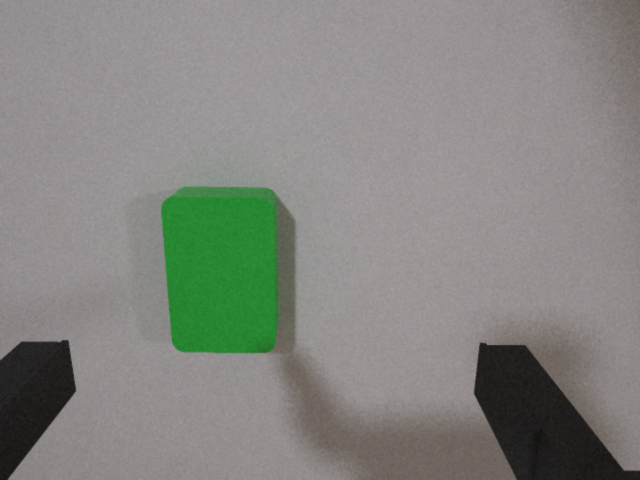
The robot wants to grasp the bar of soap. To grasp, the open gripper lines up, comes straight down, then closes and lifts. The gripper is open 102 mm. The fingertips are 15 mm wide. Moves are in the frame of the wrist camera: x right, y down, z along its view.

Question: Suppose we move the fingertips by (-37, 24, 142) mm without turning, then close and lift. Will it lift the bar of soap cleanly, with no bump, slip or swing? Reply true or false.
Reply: false

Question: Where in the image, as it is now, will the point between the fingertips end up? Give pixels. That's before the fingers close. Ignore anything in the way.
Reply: (230, 344)

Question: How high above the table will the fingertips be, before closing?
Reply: 4 mm
